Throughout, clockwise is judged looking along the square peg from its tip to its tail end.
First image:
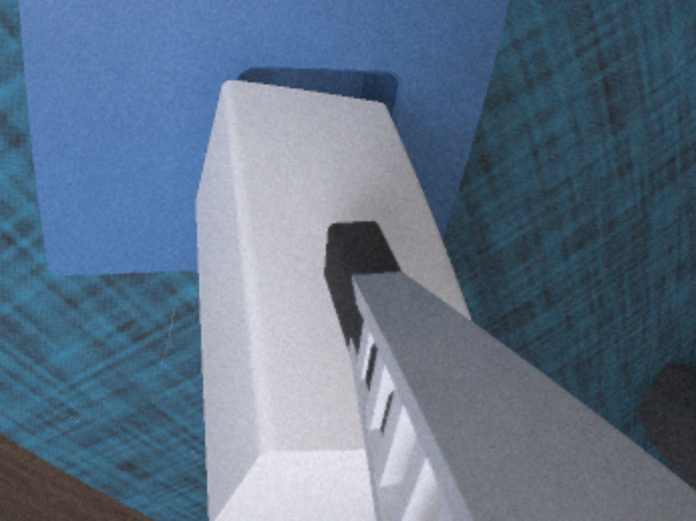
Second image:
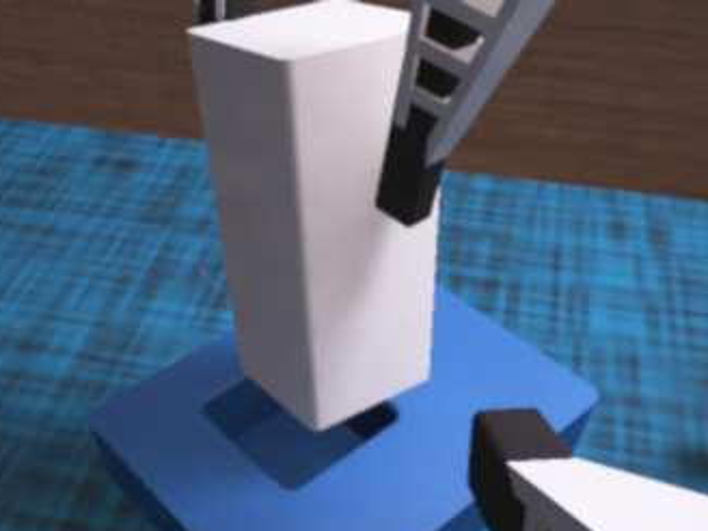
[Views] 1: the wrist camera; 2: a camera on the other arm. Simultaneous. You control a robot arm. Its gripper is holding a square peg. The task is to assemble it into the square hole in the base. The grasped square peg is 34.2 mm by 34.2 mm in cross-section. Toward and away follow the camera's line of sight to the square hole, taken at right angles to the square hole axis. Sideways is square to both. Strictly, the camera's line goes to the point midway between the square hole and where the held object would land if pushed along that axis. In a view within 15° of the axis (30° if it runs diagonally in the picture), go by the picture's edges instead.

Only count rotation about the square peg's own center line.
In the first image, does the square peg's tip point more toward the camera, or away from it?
away
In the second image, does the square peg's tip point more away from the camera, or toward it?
away
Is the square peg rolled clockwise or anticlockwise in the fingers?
anticlockwise
